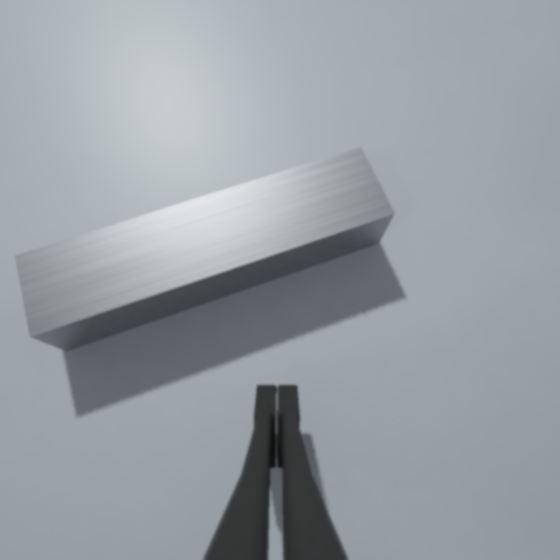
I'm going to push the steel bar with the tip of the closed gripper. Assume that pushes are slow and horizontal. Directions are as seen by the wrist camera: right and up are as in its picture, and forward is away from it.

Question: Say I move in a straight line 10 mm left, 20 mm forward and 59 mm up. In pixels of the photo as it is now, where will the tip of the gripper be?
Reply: (248, 233)

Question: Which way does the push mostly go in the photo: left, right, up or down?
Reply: up

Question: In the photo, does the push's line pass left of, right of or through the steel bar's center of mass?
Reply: Right of it

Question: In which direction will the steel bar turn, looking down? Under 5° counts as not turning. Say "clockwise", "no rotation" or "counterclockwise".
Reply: counterclockwise

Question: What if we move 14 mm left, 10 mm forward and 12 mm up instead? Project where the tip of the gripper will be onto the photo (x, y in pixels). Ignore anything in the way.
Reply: (235, 365)

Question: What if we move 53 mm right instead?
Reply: (441, 409)
